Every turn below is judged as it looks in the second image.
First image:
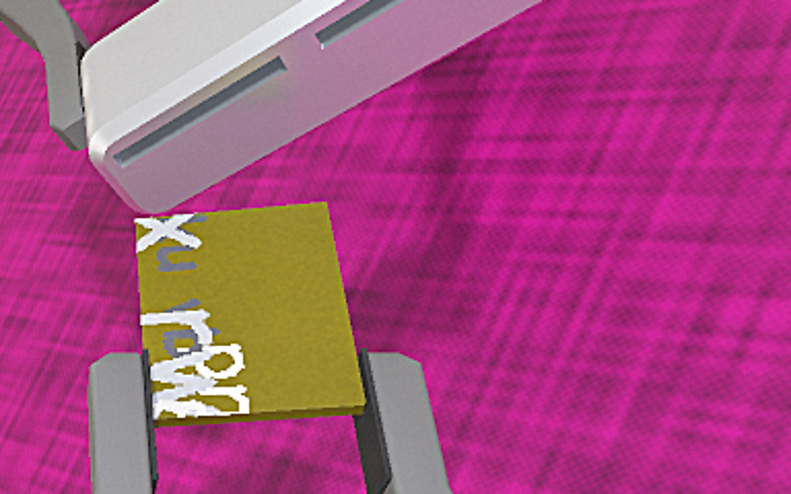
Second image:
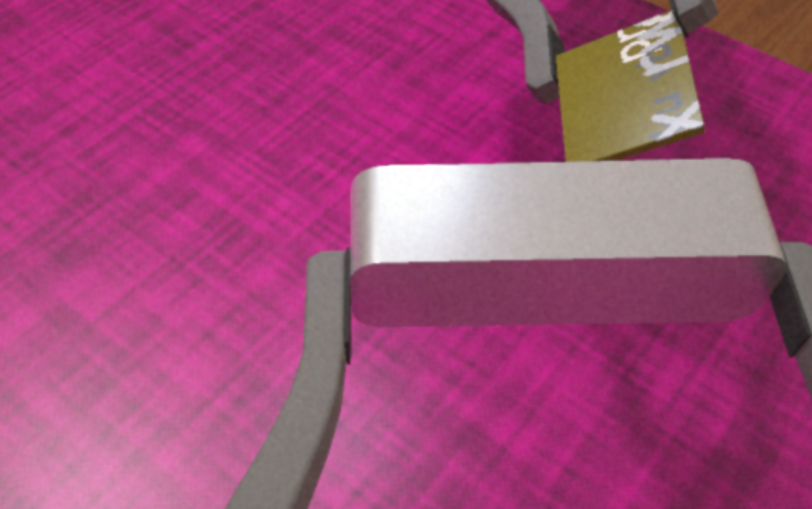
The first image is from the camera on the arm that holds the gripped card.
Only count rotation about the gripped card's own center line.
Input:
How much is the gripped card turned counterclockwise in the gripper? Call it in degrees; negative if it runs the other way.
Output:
-8

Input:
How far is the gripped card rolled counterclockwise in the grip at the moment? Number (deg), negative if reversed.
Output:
-8
